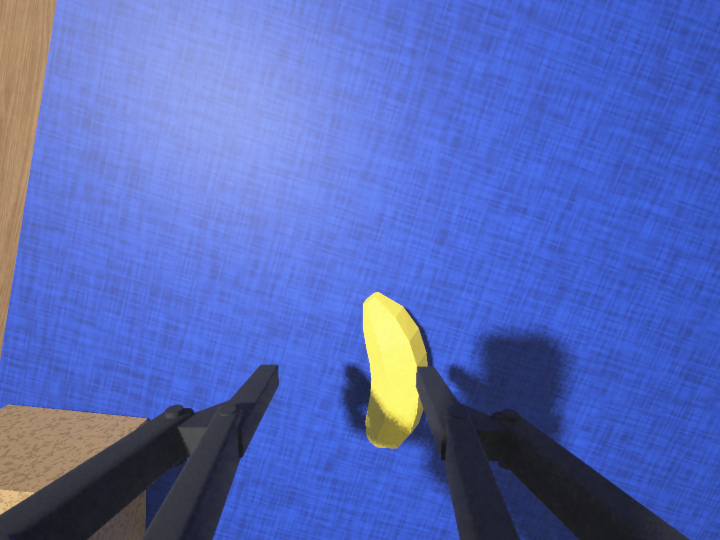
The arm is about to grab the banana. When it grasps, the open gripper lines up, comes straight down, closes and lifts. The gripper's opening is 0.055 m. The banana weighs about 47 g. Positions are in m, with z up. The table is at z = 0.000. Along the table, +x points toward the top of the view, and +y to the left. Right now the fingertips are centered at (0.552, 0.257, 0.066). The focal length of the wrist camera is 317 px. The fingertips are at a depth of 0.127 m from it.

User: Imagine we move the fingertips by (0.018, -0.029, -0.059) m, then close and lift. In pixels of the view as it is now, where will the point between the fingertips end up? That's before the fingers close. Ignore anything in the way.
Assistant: (400, 297)

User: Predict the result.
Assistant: It slips out as the fingers close.
